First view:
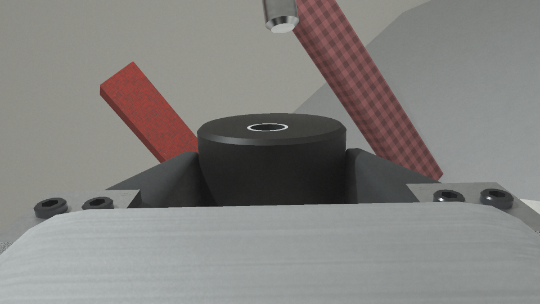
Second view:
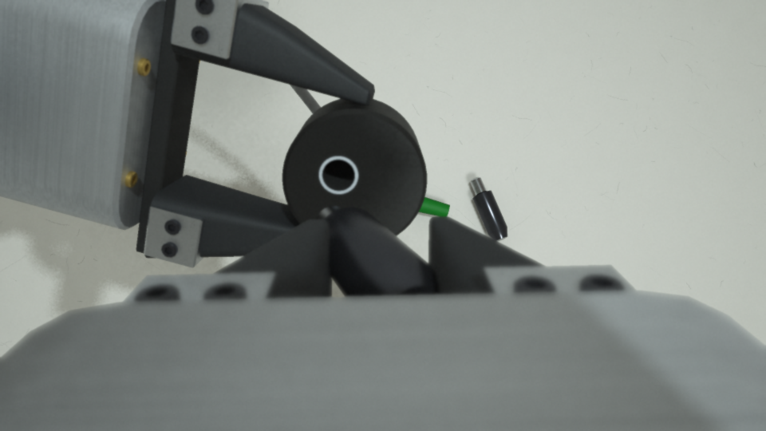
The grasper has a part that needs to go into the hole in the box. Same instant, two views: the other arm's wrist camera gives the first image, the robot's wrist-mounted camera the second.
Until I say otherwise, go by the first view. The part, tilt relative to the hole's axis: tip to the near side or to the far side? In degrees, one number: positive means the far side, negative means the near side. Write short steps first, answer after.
If it were straight, the part would be seen about 93° from end-on
It's seen about 112° from end-on
Its tail end leans 112 - 93 = 19° to the far side, so its tip points to the near side
So: -19
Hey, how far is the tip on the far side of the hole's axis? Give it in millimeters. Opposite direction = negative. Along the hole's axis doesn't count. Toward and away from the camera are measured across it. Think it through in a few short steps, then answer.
The first view: tip at (282, 28), hole at (267, 127)
The second view: tip at (330, 221), hole at (338, 175)
Let g be the gap along the axis, d the offset away from the first view's camera, and s the offset to the right in the first view
s ≈ 4.6 mm
In the first view it looks 26.2 mm out along the axis: 0.98 g + 0.19 d = 26.2
In the second view it looks 0.7 mm across the axis (right is positive): 1.0 d - 0.03 s = 0.7
Solving: g = 26.6 mm, d = 0.8 mm
So: 0.8
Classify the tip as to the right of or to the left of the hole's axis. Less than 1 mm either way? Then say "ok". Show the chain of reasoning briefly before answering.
Tip at (282, 28), hole at (267, 127)
Gap along the axis ≈ 26.6 mm
Pushed straight in, it lands at (283, 126)
Its miss has a component of 16.3 px right
Scale that way ≈ 3.53 px/mm
Offset = 16.3 / 3.53 = 4.6 mm
So: Right
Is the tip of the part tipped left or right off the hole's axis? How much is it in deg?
7° right
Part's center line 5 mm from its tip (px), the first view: (280, 10)
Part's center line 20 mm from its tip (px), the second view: (355, 249)
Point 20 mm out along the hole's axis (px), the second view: (333, 196)
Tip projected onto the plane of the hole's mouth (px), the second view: (337, 190)
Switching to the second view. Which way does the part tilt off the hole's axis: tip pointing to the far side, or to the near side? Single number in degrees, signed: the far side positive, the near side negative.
7
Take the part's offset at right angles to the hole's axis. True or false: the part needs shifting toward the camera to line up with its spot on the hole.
True
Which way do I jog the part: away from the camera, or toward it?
toward
